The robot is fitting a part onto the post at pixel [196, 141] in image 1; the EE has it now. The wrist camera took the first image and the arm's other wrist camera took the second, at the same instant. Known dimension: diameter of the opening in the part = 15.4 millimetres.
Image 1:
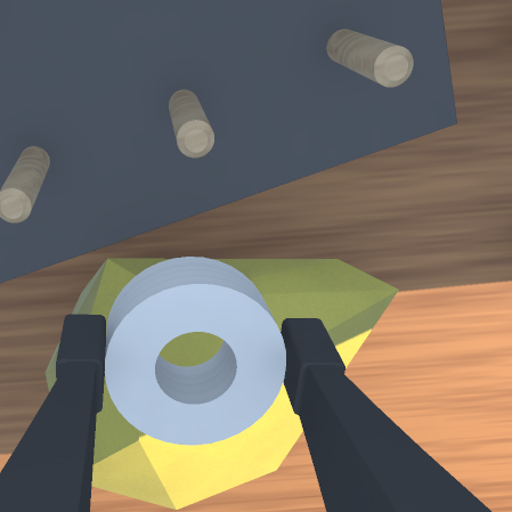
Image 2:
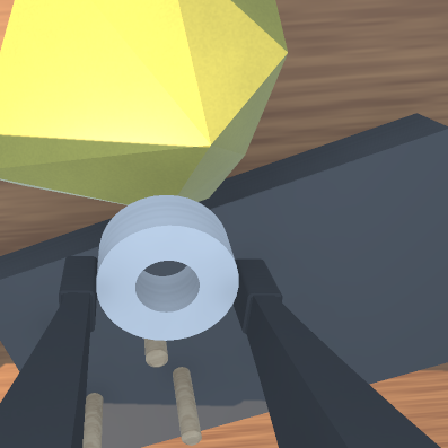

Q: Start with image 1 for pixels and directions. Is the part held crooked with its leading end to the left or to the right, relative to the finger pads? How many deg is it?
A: left, 1 degree
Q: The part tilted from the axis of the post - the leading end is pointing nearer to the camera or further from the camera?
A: further
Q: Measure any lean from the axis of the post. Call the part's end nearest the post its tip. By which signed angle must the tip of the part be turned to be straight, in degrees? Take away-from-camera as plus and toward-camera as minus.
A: -4°
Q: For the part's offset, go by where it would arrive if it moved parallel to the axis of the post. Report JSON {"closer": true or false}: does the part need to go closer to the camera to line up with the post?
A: {"closer": true}
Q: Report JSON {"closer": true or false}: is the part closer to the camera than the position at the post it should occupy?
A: {"closer": false}
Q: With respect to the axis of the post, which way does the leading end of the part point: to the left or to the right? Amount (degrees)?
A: left, 2 degrees
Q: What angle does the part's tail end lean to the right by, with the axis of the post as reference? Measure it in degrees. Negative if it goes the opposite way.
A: 2
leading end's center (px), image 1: [188, 333]
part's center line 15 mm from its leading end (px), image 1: [195, 368]
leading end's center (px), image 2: [163, 252]
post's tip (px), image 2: [157, 361]
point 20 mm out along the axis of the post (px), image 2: [162, 410]
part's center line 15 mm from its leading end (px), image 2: [167, 286]
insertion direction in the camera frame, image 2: [-0.03, -0.47, 0.88]
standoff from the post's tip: 2.9 mm
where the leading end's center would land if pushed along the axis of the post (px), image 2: [162, 247]
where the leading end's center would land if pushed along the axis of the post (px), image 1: [187, 327]
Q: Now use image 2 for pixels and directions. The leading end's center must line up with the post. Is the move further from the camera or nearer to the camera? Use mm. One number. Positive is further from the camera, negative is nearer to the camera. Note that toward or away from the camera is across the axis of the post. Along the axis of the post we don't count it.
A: 38.8
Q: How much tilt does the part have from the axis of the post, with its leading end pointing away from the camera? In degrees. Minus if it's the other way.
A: -5
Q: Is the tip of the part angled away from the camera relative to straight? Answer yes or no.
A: no
